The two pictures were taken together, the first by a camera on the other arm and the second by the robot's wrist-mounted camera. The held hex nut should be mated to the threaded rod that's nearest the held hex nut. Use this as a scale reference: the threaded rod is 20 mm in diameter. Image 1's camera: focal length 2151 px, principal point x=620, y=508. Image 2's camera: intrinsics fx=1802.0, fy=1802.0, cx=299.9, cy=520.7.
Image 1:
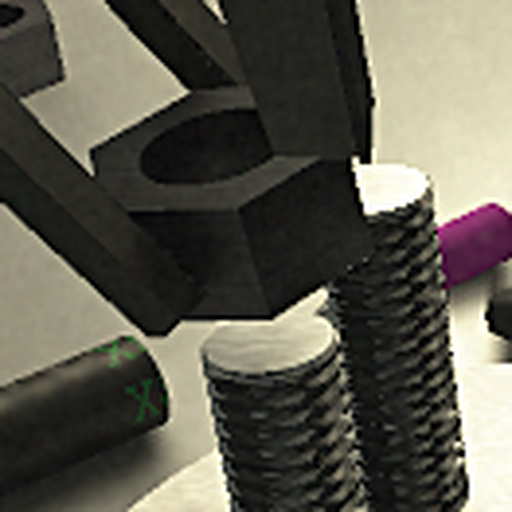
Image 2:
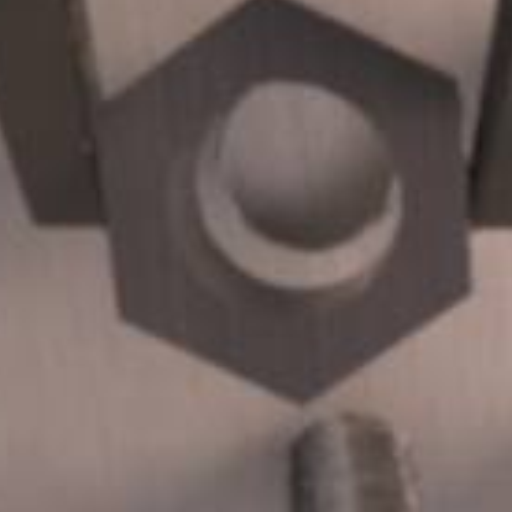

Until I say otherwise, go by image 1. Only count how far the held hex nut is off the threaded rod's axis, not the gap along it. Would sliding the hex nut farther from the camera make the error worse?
No

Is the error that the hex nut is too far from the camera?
No

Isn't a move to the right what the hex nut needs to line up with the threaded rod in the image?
Yes

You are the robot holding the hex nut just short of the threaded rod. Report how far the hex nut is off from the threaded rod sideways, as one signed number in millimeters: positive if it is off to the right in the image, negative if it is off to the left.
-0.7 mm

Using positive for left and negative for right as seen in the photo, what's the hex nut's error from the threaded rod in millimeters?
+0.7 mm

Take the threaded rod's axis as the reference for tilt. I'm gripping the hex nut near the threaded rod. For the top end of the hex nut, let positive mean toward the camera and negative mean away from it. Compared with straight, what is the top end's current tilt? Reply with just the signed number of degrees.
3.4

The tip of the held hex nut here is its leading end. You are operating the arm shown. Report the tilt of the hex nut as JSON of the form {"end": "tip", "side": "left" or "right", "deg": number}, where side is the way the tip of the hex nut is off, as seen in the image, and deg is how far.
{"end": "tip", "side": "right", "deg": 6.1}

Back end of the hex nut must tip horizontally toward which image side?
Right
